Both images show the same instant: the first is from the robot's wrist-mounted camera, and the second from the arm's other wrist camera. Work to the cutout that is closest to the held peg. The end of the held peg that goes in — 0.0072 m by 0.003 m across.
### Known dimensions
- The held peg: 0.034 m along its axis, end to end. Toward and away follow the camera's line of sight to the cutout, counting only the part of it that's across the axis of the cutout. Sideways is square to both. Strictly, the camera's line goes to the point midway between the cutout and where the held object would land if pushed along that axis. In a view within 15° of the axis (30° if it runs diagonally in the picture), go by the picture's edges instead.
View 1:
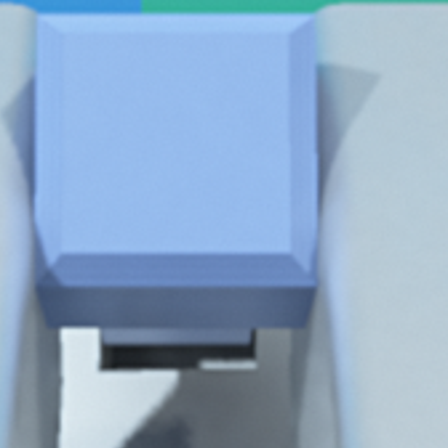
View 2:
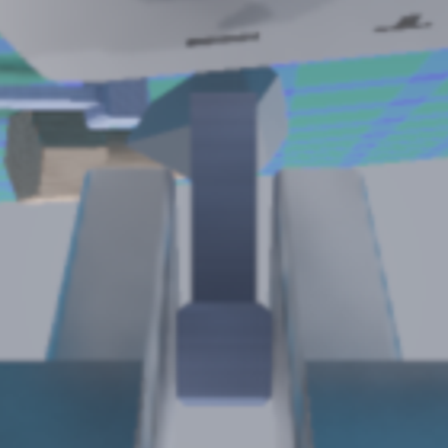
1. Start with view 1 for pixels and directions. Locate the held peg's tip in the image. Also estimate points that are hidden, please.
[176, 313]
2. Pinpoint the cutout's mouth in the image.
[177, 332]
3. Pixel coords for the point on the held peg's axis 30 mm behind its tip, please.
[176, 167]
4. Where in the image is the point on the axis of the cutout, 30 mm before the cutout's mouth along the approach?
[106, 148]
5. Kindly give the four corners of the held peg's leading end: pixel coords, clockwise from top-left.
[103, 283], [249, 283], [249, 343], [102, 343]
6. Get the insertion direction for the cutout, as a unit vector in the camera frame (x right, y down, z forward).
[0.10, 0.25, 0.96]
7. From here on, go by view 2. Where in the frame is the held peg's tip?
[223, 95]
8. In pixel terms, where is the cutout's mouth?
[223, 40]
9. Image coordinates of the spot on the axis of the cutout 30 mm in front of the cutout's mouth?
[248, 310]
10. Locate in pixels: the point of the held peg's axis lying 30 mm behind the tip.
[223, 368]
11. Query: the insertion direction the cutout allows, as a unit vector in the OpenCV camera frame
[-0.10, -0.99, -0.04]
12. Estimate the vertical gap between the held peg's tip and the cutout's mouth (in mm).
6.1 mm
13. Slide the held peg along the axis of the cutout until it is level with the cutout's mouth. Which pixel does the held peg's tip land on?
[218, 39]
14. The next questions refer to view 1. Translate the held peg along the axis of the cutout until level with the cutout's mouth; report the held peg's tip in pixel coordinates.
[187, 342]
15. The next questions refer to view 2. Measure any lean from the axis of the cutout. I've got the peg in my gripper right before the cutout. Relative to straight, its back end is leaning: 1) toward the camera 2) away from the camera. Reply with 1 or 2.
1
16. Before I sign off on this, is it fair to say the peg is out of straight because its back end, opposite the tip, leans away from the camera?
No
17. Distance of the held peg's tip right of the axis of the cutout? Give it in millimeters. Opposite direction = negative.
-0.5
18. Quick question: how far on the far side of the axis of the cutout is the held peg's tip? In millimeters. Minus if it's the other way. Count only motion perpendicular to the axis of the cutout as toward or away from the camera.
-0.6
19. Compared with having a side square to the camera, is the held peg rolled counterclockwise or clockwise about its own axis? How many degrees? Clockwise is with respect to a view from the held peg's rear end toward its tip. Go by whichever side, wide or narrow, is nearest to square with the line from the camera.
0.0°
